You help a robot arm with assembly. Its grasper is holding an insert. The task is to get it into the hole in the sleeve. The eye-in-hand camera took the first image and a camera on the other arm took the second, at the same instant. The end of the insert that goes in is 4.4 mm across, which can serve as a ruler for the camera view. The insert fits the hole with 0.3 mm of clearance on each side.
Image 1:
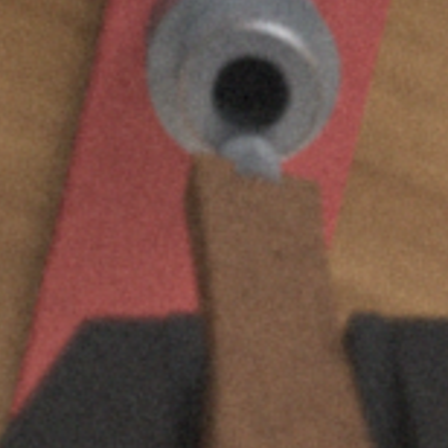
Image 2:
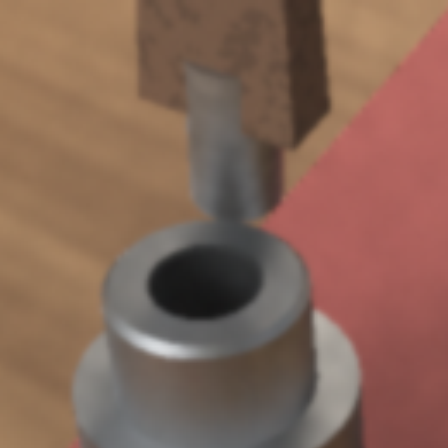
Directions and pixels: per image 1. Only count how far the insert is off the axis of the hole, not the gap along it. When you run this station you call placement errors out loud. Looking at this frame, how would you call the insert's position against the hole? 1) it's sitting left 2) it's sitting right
1

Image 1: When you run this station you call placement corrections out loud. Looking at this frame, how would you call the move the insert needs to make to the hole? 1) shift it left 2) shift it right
2

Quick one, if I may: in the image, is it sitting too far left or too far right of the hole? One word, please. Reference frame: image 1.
left

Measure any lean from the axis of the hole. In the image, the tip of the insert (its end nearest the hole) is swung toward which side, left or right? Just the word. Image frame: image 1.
right

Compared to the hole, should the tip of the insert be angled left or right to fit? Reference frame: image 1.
Left.

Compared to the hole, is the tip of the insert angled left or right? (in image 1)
Right.

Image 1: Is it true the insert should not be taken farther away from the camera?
Yes

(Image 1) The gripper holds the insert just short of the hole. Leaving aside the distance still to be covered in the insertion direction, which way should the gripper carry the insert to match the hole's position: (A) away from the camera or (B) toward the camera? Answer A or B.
B
